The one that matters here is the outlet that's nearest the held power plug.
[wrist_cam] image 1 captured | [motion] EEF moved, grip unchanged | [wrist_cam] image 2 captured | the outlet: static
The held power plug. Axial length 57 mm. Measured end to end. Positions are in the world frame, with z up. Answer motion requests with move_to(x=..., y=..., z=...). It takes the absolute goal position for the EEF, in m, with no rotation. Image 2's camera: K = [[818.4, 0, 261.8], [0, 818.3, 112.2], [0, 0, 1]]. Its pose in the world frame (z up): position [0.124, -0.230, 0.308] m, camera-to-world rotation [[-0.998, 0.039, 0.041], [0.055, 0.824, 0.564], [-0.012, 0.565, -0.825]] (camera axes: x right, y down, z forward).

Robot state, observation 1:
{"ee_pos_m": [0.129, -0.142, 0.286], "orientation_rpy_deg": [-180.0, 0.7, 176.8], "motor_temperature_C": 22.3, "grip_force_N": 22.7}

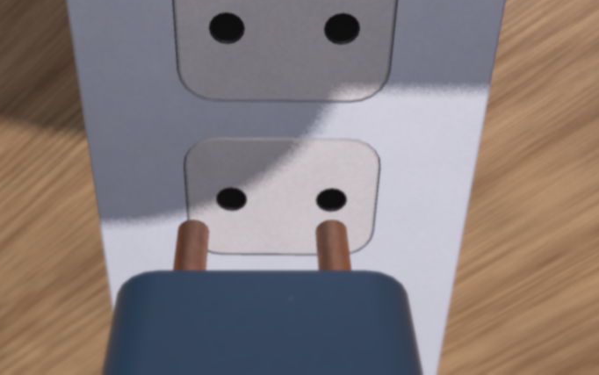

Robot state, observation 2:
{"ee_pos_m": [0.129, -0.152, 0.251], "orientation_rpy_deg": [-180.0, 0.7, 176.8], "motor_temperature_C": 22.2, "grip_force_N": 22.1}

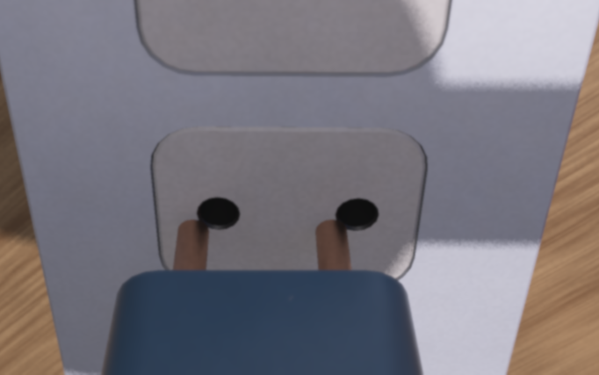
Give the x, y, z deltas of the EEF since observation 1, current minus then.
[0.000, -0.010, -0.035]
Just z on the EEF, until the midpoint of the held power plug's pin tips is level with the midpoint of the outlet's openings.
move_to(x=0.129, y=-0.152, z=0.251)
